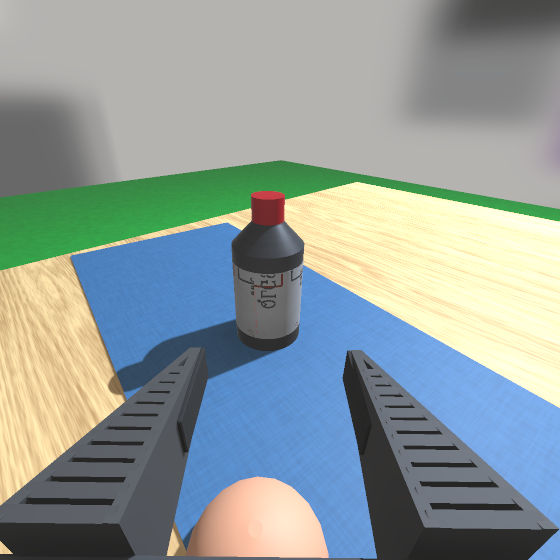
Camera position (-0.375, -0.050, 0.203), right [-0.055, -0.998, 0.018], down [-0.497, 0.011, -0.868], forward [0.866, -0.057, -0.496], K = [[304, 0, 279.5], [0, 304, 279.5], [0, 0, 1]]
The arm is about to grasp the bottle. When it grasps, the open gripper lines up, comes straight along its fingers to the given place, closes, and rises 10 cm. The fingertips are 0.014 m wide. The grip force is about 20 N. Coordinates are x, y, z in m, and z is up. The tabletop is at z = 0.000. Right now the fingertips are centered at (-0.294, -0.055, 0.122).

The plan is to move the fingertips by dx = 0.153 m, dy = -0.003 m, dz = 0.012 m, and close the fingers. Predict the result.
The fingers miss it, and close on air.

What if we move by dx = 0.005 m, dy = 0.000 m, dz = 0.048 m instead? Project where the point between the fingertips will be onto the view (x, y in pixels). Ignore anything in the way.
(276, 232)

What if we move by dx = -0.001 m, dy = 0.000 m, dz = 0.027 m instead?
(276, 301)

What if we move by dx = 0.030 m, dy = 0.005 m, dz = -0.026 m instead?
(263, 357)

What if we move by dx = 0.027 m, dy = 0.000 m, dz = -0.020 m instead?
(272, 352)
